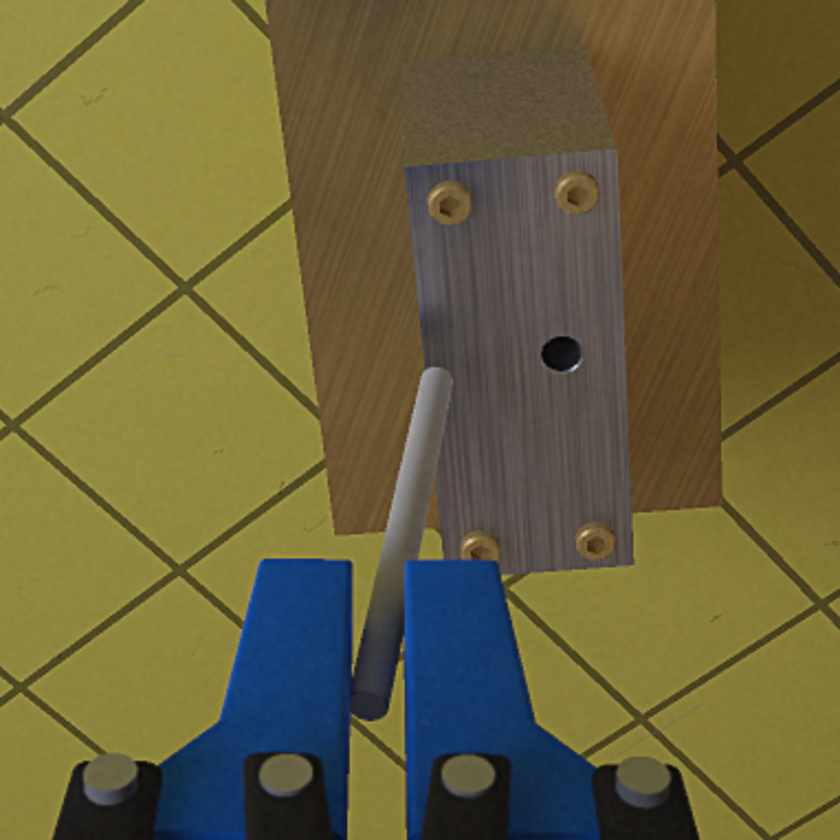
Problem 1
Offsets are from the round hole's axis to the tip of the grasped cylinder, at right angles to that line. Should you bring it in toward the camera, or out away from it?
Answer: Out away from it
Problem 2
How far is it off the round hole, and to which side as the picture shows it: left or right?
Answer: 17.1 mm to the left
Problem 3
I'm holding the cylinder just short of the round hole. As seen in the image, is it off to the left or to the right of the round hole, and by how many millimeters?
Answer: To the left, 17.1 mm
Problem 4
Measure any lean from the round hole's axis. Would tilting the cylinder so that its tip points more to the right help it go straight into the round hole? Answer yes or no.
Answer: no
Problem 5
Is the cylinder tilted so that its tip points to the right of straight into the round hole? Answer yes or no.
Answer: yes
